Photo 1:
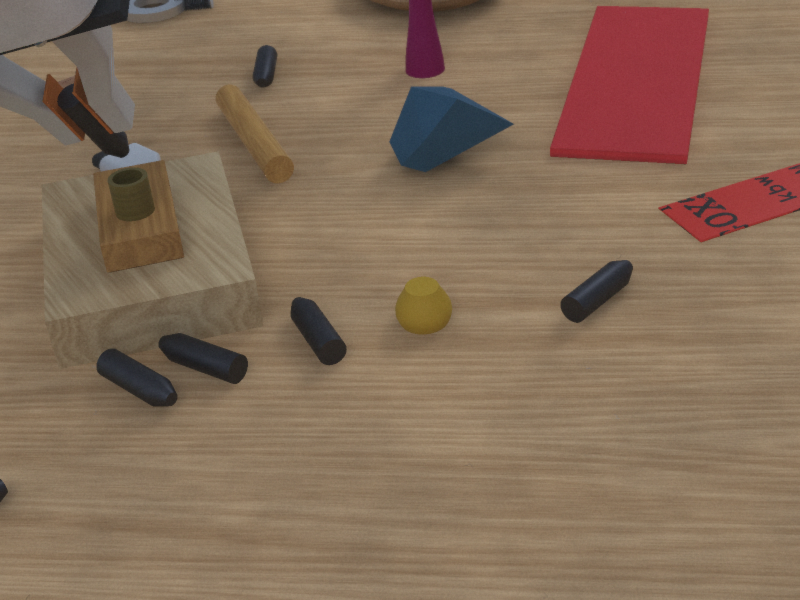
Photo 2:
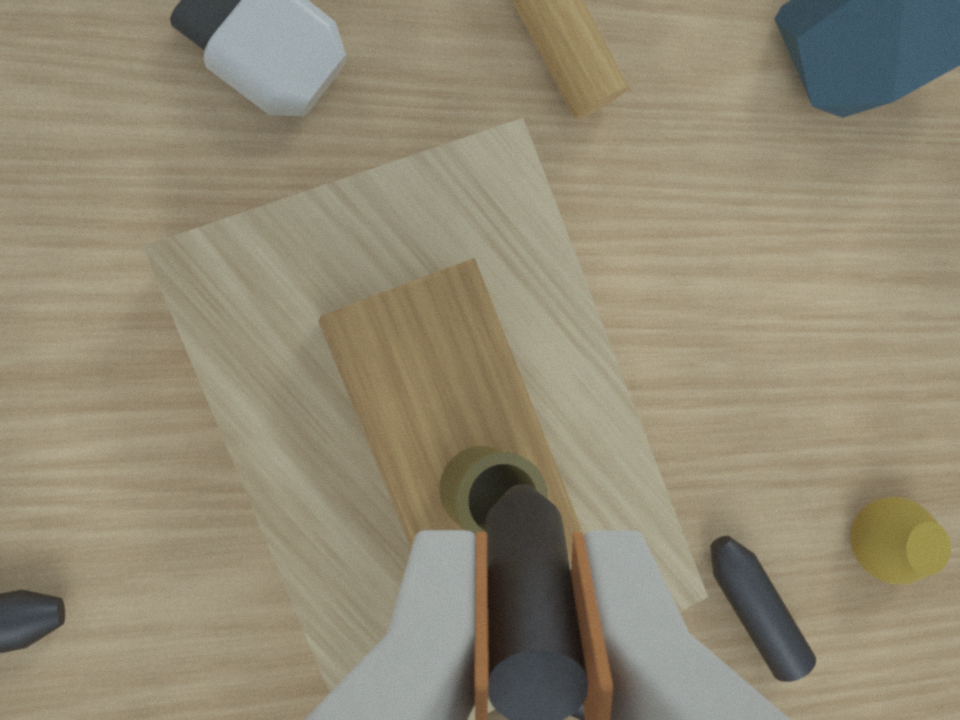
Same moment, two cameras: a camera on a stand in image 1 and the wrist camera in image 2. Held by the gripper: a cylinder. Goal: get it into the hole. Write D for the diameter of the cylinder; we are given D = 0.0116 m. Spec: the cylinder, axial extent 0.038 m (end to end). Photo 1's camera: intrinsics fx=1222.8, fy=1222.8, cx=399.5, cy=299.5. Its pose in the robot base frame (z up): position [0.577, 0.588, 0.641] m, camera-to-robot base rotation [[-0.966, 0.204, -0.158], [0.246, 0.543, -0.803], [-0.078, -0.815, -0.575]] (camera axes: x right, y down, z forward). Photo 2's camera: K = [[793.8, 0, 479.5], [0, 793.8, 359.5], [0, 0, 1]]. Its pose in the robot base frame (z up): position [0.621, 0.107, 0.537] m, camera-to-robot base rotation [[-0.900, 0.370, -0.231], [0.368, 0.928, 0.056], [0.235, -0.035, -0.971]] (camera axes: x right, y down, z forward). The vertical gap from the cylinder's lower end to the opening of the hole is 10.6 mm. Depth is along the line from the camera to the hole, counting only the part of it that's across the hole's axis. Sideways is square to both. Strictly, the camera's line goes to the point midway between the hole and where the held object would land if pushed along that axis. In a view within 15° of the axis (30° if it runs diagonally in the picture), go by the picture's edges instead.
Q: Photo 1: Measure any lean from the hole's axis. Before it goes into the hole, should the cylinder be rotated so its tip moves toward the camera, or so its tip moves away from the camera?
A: It should be rotated so its tip moves toward the camera.
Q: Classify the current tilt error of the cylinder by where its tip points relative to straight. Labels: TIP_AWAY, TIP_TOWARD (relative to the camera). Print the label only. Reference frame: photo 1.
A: TIP_AWAY
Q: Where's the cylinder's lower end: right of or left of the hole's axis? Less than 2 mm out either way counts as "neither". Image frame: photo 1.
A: neither
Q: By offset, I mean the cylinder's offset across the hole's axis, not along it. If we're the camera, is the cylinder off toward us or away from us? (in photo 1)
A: away from us
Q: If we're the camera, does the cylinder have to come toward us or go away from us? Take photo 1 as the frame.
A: toward us
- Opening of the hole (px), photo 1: x=127, y=177
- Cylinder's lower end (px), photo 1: x=123, y=152
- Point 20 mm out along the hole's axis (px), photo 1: x=116, y=132
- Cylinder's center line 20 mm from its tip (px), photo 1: x=96, y=123
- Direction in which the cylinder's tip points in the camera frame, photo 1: [0.34, 0.46, 0.82]
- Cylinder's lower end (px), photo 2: x=521, y=499
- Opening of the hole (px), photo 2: x=503, y=499
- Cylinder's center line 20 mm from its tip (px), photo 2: x=528, y=584
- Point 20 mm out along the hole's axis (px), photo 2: x=539, y=518
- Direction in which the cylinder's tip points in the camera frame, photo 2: [0.00, -0.41, 0.91]
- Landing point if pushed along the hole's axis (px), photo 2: x=503, y=490
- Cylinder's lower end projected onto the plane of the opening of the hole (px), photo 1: x=128, y=175
